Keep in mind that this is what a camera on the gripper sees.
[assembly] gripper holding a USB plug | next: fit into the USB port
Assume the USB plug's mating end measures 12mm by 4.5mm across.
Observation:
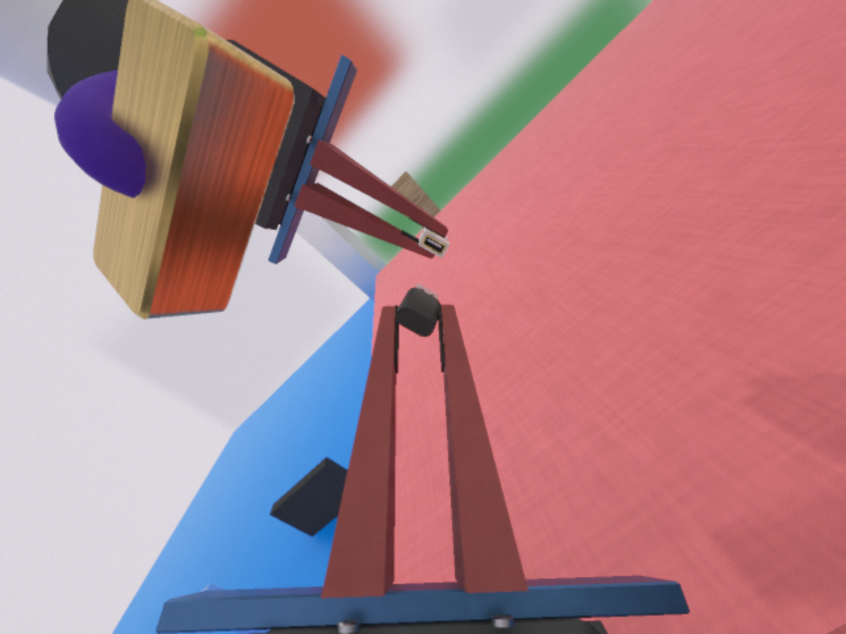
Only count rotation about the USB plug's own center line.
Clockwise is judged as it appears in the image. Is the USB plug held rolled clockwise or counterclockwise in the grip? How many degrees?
30° clockwise
